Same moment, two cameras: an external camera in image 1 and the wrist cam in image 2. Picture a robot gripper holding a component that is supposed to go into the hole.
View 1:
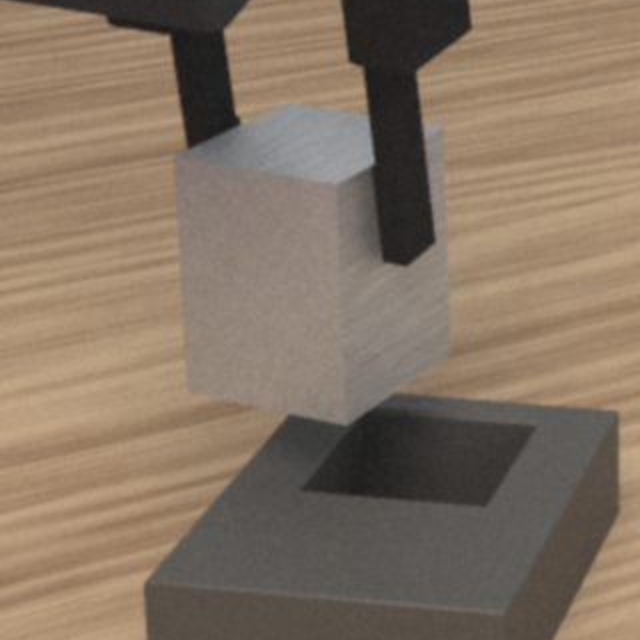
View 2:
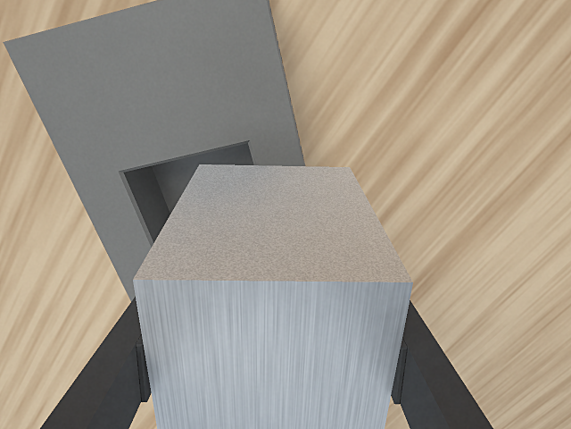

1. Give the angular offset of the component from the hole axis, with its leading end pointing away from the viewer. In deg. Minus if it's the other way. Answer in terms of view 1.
0
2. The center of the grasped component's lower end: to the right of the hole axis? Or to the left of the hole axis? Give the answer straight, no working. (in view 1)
Left
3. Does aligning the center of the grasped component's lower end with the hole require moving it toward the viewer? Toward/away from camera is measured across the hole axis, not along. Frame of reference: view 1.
Yes
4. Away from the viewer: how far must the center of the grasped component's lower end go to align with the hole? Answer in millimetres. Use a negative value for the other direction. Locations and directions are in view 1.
-10.7
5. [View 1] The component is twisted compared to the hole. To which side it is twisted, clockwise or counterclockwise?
Clockwise
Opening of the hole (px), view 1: (421, 454)
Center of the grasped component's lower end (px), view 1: (321, 372)
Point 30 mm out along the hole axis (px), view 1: (418, 329)
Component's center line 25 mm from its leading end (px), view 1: (316, 267)
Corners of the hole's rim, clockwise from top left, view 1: (362, 407), (536, 421), (484, 504), (298, 488)
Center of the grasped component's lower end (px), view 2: (274, 232)
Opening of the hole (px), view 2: (204, 216)
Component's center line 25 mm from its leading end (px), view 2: (273, 281)
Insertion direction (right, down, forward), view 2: [-0.01, -0.42, 0.91]
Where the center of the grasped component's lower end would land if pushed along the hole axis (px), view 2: (274, 209)
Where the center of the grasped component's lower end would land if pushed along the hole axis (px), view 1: (324, 440)
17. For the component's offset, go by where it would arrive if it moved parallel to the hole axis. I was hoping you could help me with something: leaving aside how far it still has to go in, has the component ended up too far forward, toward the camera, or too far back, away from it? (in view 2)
forward
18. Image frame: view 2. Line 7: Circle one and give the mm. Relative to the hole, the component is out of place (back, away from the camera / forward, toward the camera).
Forward, toward the camera, 8.1 mm
